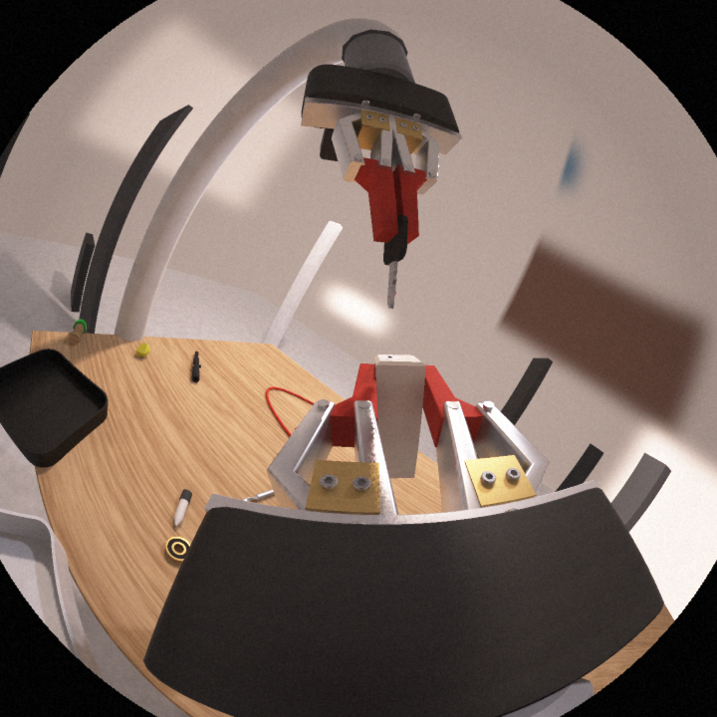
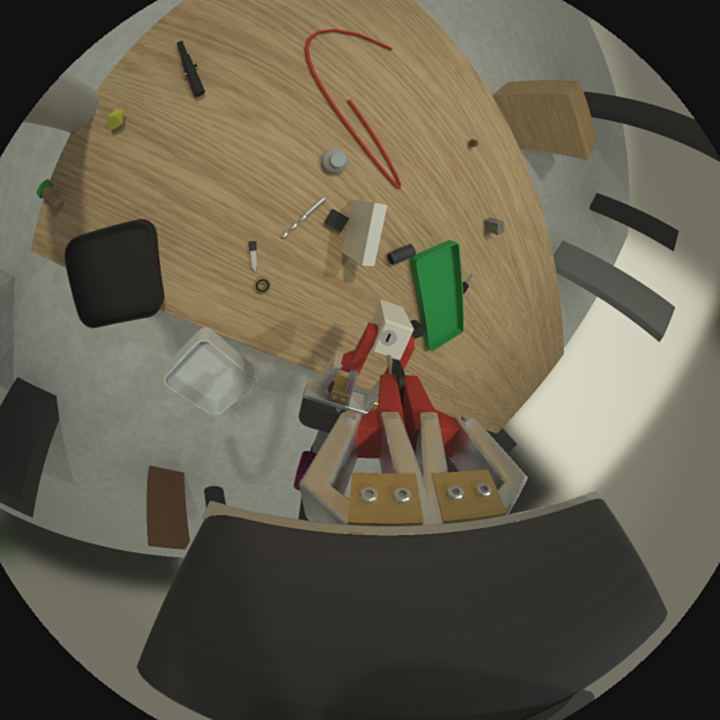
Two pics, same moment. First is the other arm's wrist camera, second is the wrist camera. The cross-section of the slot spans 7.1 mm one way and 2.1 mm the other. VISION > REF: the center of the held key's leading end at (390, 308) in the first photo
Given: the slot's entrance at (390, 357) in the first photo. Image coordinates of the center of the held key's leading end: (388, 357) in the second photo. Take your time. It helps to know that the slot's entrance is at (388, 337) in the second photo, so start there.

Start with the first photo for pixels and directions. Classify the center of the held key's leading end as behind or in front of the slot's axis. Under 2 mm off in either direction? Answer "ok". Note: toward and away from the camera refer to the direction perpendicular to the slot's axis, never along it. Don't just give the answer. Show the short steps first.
The first photo: leading end at (390, 308), slot at (390, 357)
The second photo: leading end at (388, 357), slot at (388, 337)
Let g be the gap along the axis, d the offset away from the first photo's camera, and s the offset to the right in the first photo
s ≈ -0.3 mm
In the first photo it looks 24.3 mm out along the axis: 0.99 g + 0.13 d = 24.3
In the second photo it looks 12.2 mm out along the axis: 0.38 g - 0.73 d + 0.56 s = 12.2
Solving: g = 25.1 mm, d = -3.9 mm
So: in front

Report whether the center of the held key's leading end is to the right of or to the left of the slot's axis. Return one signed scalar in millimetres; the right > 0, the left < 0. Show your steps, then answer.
Leading end at (390, 308), slot at (390, 357)
Gap along the axis ≈ 25.0 mm
Pushed straight in, it lands at (389, 358)
Its miss has a component of 0.6 px to the left
Scale that way ≈ 1.94 px/mm
Offset = 0.6 / 1.94 = 0.3 mm
So: -0.3

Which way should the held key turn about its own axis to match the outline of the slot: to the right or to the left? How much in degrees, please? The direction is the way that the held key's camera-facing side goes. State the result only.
left, 18 deg

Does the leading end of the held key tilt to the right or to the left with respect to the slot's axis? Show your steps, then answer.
Leading end at (390, 308)
30 mm back along its center line: (394, 251)
If it were straight, that would be at (391, 250)
The difference has a component of 2.7 px to the right
At about 1.96 px/mm, that's 2.7 / 1.96 = 1.4 mm
Its tail end leans asin(1.4 / 30) = 3° that way, so its leading end points to the left
So: left
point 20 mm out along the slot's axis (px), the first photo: (391, 318)
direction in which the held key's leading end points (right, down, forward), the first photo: [-0.07, 0.99, 0.11]
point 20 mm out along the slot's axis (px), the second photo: (390, 349)
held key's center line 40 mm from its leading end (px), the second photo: (398, 390)
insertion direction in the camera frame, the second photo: [0.02, -0.45, 0.89]
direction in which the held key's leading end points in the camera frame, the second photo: [-0.03, -0.43, 0.90]
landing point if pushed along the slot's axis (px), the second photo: (385, 342)
